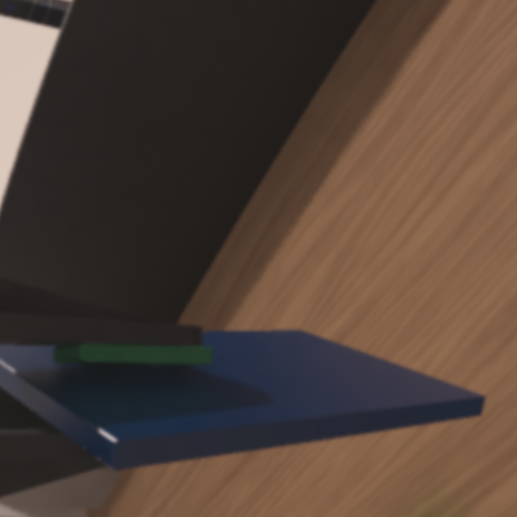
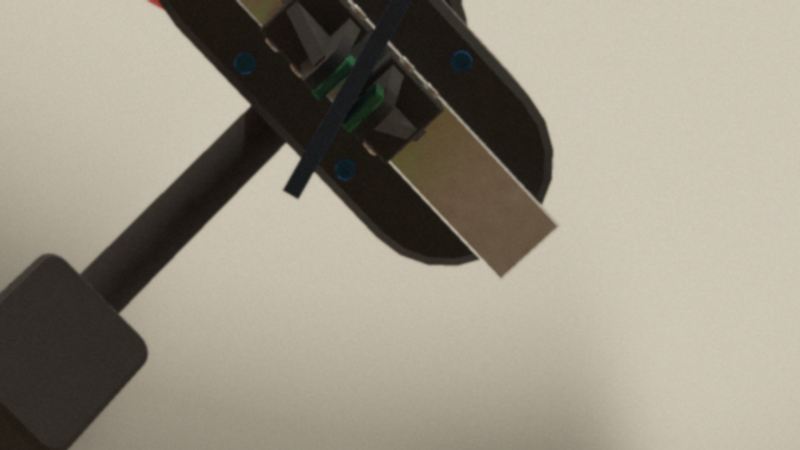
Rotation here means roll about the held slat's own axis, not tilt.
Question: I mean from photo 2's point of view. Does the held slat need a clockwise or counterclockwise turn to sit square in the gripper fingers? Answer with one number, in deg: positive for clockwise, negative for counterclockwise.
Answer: +17
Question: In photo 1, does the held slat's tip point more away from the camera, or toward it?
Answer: away
